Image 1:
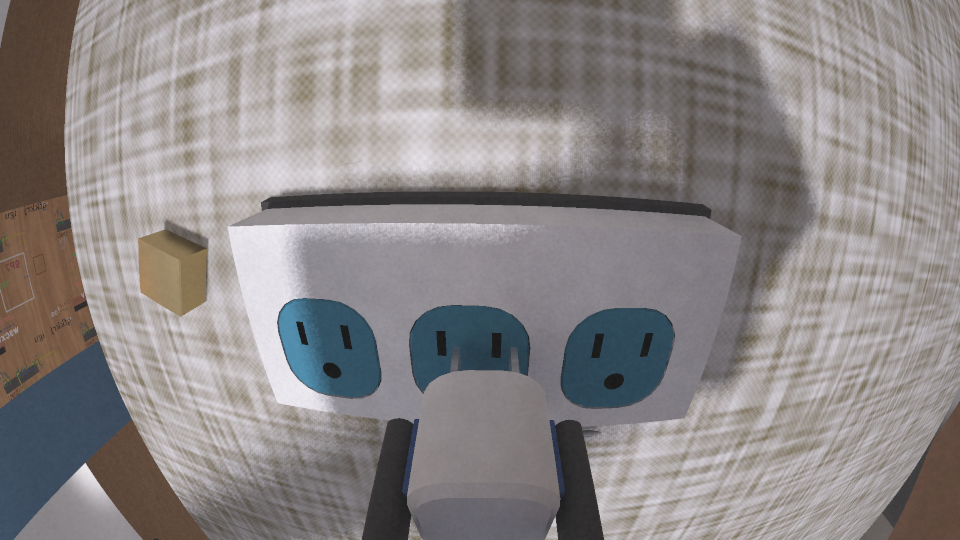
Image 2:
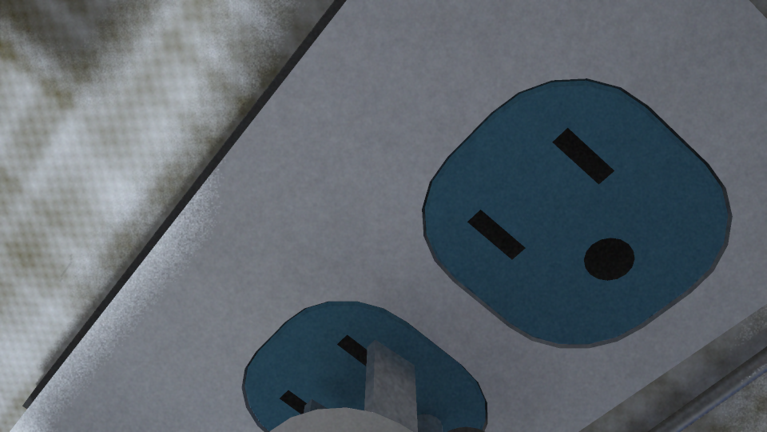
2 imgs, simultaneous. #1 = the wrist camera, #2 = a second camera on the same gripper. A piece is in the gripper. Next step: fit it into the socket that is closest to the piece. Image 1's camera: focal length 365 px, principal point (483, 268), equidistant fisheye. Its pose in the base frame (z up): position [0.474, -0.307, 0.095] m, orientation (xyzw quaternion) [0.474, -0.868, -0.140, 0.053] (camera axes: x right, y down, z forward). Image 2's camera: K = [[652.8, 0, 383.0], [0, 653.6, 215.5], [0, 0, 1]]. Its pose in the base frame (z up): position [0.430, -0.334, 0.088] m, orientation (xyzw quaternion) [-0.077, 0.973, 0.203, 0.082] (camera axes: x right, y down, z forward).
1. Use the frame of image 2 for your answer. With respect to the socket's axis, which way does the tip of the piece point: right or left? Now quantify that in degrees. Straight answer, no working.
Left, 7°
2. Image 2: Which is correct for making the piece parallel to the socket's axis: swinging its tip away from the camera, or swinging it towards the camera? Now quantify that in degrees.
Away, 2°
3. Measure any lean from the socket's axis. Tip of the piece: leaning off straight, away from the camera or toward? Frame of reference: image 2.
Toward
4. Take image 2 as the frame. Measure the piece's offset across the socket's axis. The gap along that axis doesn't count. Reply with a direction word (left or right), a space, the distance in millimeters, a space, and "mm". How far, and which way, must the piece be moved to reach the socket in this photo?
left 3 mm
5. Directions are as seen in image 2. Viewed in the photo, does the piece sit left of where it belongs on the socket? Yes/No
No
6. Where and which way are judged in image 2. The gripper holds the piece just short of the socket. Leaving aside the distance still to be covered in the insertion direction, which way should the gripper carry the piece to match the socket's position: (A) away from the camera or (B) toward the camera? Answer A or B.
A
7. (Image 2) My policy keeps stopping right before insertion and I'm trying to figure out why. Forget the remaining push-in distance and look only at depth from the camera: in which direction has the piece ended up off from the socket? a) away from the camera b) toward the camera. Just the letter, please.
b
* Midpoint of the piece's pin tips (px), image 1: (484, 371)
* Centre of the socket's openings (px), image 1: (469, 362)
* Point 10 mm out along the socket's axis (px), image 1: (465, 389)
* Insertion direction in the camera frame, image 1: [0.04, -0.37, 0.93]
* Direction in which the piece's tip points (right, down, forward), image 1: [0.01, -0.49, 0.87]
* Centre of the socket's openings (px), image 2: (362, 405)
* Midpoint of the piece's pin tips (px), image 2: (389, 403)
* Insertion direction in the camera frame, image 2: [0.13, -0.43, 0.89]
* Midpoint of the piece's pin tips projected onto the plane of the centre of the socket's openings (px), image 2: (390, 397)
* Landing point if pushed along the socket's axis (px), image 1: (485, 368)
